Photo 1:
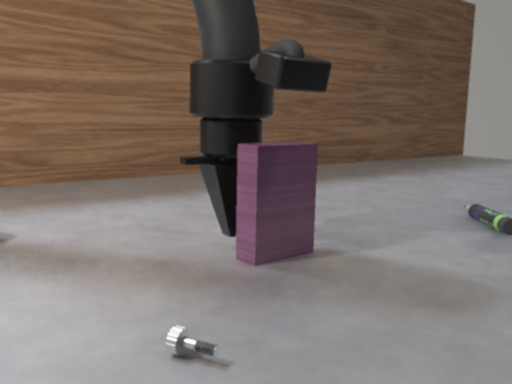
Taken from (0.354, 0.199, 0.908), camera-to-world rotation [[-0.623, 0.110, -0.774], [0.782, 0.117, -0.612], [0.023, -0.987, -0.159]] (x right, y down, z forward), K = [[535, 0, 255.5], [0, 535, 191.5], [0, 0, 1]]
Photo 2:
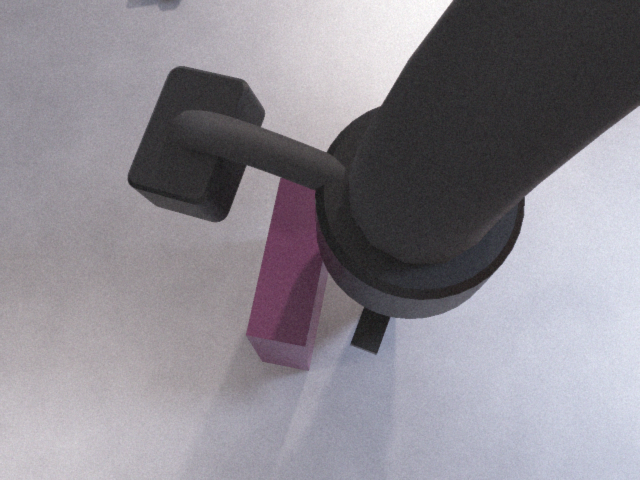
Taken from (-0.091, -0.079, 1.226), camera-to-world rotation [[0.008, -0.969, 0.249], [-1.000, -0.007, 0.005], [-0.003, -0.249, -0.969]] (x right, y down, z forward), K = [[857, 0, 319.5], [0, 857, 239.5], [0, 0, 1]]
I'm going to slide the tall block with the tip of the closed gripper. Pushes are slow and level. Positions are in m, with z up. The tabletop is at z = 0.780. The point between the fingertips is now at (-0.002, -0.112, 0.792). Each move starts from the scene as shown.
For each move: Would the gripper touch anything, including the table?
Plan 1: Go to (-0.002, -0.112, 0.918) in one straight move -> No.
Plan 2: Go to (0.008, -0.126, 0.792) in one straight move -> No.
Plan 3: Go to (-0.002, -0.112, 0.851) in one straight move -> No.
